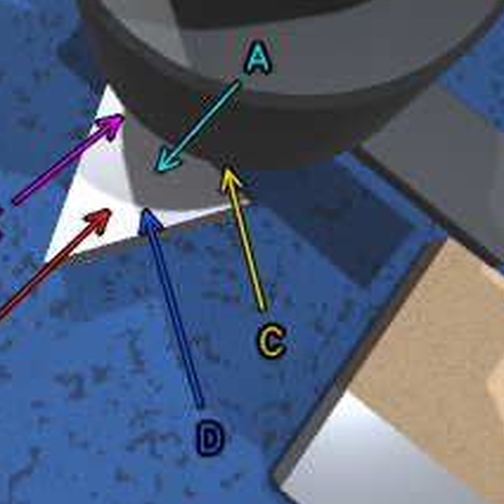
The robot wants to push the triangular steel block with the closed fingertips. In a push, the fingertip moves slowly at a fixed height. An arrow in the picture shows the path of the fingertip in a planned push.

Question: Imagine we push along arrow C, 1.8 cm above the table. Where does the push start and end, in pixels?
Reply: From [262, 309] to [227, 170]

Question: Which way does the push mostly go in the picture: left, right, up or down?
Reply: up

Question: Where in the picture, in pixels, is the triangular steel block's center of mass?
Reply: [138, 184]

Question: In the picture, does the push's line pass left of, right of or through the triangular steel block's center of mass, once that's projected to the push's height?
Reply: Right of it

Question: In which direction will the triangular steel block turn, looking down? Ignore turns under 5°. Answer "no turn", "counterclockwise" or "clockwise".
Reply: counterclockwise
